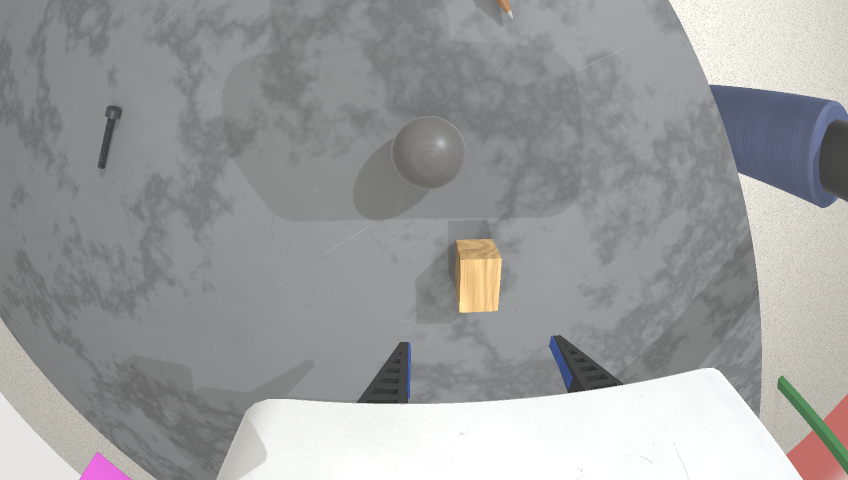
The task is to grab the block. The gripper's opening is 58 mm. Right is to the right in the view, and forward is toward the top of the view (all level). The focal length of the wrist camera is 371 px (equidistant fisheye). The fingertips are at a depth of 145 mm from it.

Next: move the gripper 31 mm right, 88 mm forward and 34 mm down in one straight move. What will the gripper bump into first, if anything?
Nothing

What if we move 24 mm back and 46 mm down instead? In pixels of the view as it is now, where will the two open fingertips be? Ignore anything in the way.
[413, 328] and [518, 324]

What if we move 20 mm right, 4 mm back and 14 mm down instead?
[456, 334] and [579, 327]
